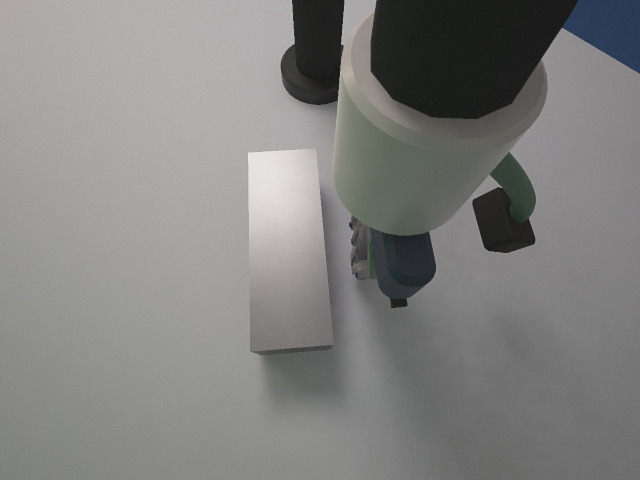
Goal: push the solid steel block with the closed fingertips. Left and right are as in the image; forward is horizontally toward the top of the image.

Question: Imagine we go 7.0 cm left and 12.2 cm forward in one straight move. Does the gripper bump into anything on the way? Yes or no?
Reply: Yes
